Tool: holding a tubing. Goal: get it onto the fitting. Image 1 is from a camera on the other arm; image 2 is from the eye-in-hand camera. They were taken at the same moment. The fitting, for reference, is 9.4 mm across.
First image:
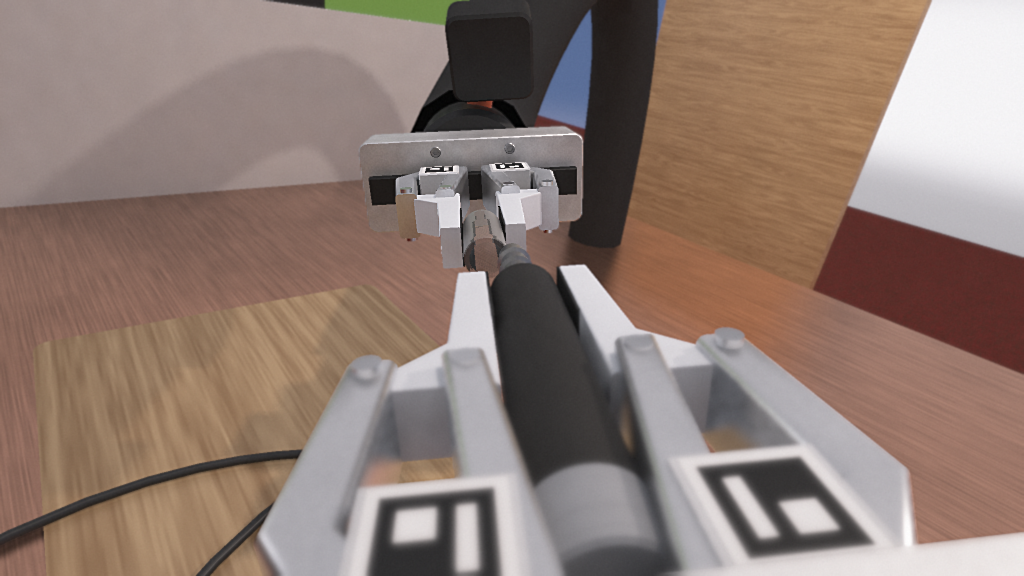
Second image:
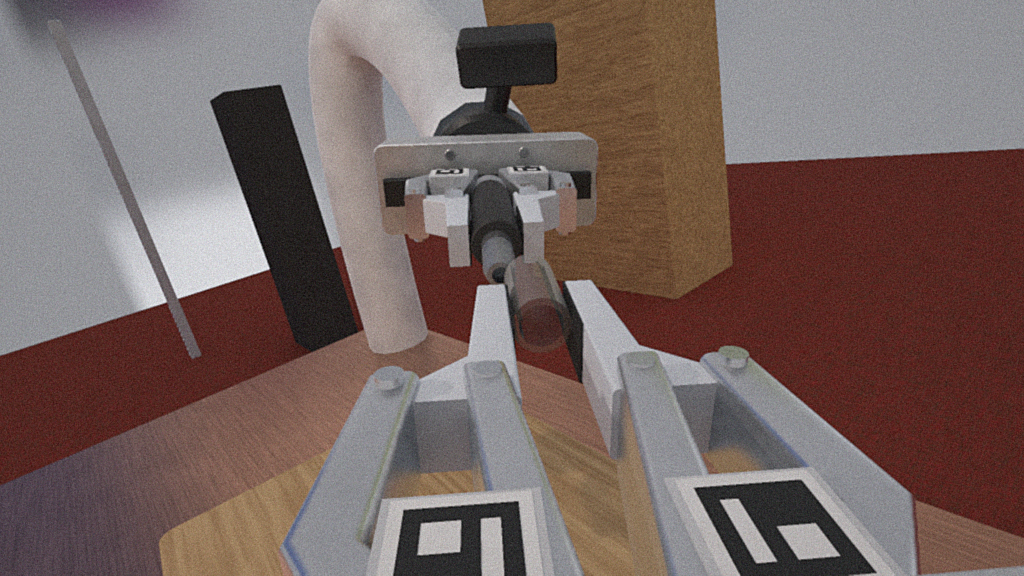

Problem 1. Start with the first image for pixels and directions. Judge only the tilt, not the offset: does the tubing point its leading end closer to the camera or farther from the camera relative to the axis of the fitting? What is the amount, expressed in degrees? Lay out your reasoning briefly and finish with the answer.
Leading end at (486, 258)
30 mm back along its center line: (482, 228)
If it were straight, that would be at (482, 228)
The difference has a component of 0.0 px farther from the camera
At about 2.87 px/mm, that's 0.0 / 2.87 = 0.0 mm
Its rear end leans asin(0.0 / 30) = 0° that way
Final answer: 0 deg

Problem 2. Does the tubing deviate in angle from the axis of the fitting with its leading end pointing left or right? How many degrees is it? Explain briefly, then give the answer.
Leading end at (486, 258)
30 mm back along its center line: (482, 228)
If it were straight, that would be at (482, 228)
The difference has a component of 0.0 px right
At about 2.97 px/mm, that's 0.0 / 2.97 = 0.0 mm
Its rear end leans asin(0.0 / 30) = 0° that way
Final answer: 0 deg
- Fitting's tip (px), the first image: (512, 255)
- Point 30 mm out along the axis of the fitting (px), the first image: (503, 225)
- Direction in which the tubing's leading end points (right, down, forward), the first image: [0.11, 0.39, -0.91]
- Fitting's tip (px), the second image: (500, 275)
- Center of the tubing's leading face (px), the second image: (528, 277)
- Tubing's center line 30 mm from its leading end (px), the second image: (541, 325)
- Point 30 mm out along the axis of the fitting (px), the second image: (507, 322)
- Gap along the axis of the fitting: 0.7 mm
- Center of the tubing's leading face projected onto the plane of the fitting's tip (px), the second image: (528, 276)
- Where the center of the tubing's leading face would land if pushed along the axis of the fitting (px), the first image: (486, 259)
